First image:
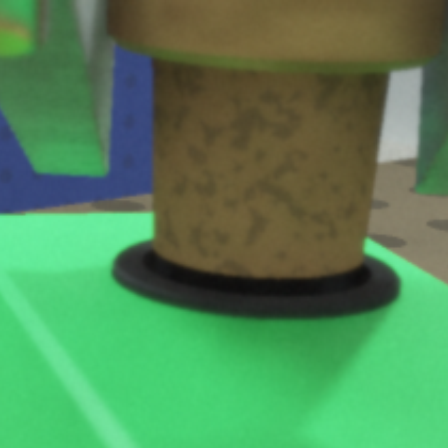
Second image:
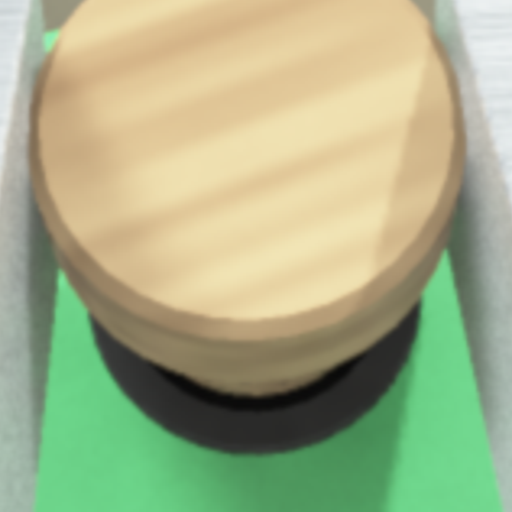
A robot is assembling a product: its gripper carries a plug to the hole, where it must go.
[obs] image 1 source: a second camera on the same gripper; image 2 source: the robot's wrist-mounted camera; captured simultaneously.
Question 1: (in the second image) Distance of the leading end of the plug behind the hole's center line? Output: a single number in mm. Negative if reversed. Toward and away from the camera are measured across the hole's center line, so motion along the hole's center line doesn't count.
0
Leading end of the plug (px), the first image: [258, 249]
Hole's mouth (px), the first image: [256, 265]
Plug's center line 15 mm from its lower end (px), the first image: [269, 85]
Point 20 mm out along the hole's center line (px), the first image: [273, 44]
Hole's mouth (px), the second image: [253, 274]
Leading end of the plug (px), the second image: [253, 268]
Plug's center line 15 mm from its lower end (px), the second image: [249, 195]
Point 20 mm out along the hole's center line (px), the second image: [249, 175]
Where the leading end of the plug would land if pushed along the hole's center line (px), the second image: [253, 275]
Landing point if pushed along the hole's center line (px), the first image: [256, 265]
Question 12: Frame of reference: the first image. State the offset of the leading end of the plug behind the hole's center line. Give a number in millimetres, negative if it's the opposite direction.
0
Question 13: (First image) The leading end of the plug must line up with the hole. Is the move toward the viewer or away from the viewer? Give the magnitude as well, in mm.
0 mm
